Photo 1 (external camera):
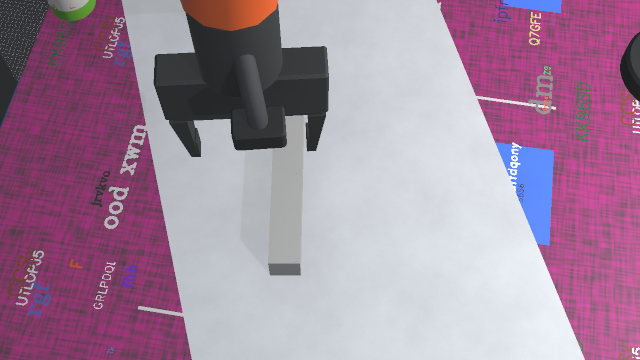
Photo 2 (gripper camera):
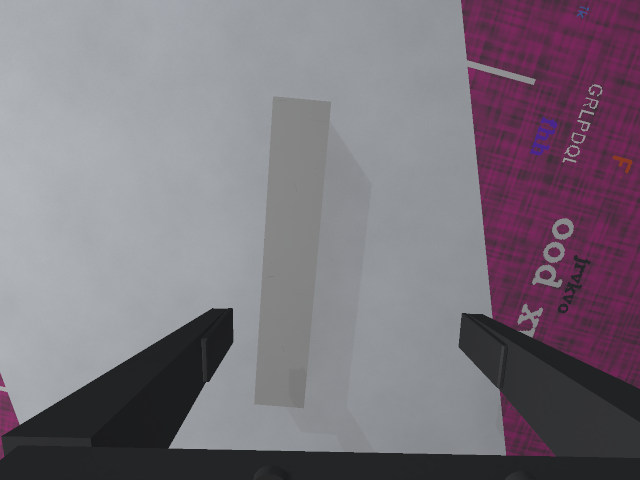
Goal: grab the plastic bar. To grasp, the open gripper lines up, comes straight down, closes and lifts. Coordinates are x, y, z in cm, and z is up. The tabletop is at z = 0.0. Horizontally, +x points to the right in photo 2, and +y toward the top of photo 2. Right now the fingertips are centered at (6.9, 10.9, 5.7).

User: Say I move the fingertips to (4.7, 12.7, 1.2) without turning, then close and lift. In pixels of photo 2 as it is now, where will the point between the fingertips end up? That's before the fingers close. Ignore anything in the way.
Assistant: (296, 257)

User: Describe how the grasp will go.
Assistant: It's held firmly, and lifts cleanly.

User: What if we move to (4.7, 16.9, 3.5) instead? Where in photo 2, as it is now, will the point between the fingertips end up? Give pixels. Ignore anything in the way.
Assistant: (291, 172)

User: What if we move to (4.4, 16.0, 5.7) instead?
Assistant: (278, 191)

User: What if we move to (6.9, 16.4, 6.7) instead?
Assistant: (351, 178)
